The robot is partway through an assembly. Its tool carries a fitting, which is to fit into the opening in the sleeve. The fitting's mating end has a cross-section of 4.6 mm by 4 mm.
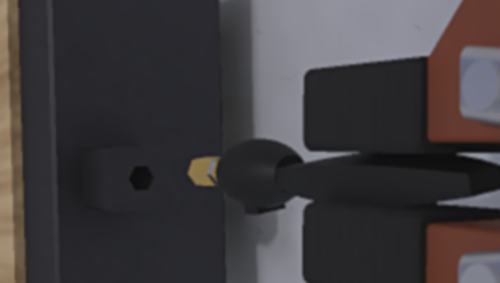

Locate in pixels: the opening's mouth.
[141, 178]

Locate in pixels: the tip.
[200, 171]

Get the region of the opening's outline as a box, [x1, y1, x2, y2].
[129, 166, 153, 190]

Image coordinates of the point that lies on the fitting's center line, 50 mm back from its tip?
[399, 178]

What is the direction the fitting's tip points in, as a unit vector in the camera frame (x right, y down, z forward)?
[-0.51, 0.00, 0.86]

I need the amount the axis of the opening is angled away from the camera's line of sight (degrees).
24°

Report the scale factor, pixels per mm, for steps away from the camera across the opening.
5.1

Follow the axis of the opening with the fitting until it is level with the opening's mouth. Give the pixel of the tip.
[144, 169]

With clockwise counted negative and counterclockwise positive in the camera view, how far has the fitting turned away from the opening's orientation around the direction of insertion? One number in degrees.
+8°

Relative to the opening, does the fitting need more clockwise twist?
Yes.

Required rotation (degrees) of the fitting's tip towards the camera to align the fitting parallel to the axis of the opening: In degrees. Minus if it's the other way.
0

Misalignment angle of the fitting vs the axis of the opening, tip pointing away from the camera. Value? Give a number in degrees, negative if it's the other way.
0

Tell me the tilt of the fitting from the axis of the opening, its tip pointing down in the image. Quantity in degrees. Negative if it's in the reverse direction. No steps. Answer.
0
